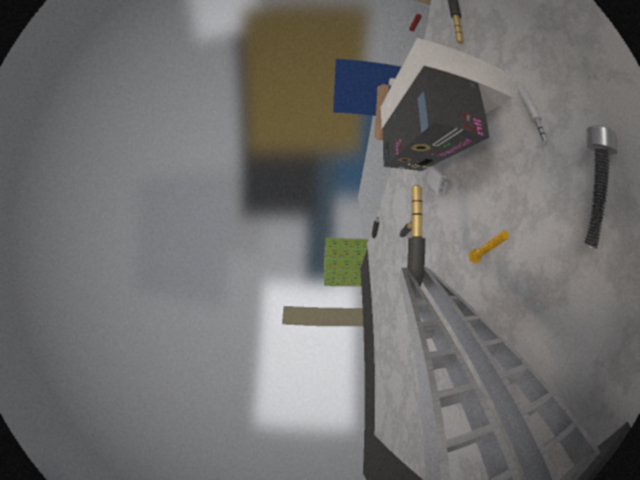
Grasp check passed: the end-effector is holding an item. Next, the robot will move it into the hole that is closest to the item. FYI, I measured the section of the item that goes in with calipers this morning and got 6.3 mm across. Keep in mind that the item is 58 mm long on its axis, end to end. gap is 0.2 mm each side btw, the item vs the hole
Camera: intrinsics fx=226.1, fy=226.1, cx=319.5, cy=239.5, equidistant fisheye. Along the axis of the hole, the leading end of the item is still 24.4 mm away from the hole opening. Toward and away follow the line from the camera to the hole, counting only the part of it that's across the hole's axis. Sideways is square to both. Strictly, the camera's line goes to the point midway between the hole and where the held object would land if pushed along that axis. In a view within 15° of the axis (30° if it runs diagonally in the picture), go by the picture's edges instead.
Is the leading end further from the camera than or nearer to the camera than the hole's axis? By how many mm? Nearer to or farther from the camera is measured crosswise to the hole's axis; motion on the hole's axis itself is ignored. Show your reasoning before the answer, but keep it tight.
Leading end at (416, 186), hole at (421, 147)
Gap along the axis ≈ 24.4 mm
Pushed straight in, it lands at (414, 146)
Its miss has a component of 1.2 px nearer to the camera
Scale that way ≈ 0.56 px/mm
Offset = 1.2 / 0.56 = 2.1 mm
=> 2.1 mm nearer

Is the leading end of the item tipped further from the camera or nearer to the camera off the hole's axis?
further

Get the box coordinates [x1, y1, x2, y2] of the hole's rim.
[415, 145, 426, 149]

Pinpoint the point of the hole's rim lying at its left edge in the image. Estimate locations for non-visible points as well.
(415, 147)

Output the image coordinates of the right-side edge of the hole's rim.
(426, 147)

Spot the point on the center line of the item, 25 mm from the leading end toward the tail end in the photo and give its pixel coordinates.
(417, 229)

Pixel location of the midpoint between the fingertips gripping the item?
(413, 273)

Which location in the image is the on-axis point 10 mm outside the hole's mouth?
(421, 163)

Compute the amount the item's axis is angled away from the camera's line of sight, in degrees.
71

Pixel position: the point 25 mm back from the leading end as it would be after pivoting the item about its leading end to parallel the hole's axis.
(415, 229)
